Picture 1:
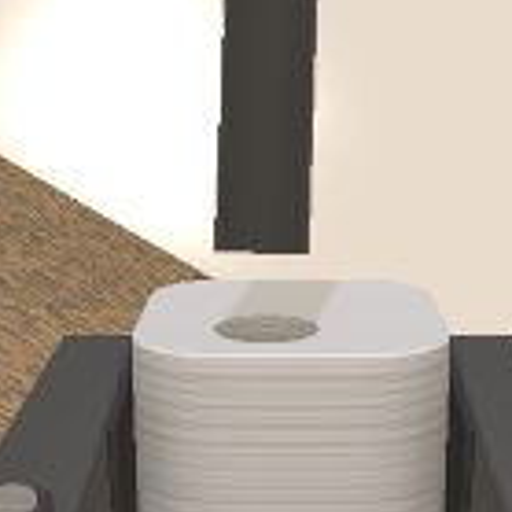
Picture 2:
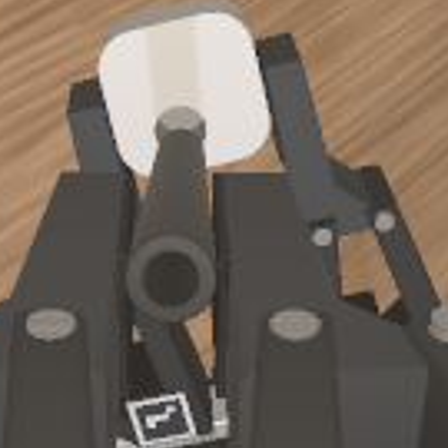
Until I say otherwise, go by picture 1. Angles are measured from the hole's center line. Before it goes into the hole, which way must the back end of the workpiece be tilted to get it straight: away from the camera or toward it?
The back end must be tilted 11° toward the camera.

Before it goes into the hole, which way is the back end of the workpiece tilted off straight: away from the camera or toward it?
The back end is tilted 11° away from the camera.

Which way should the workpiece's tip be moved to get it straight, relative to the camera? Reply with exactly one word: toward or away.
away

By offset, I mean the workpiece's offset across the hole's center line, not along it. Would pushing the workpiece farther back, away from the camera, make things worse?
No

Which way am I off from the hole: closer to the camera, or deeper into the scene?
Closer to the camera.

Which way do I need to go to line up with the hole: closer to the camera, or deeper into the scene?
Deeper into the scene.

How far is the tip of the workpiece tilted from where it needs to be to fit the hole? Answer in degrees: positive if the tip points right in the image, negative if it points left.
-2°

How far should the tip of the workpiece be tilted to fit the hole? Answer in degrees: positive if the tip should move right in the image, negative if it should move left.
+2°

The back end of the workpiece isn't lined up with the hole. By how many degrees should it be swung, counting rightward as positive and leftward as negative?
-2°
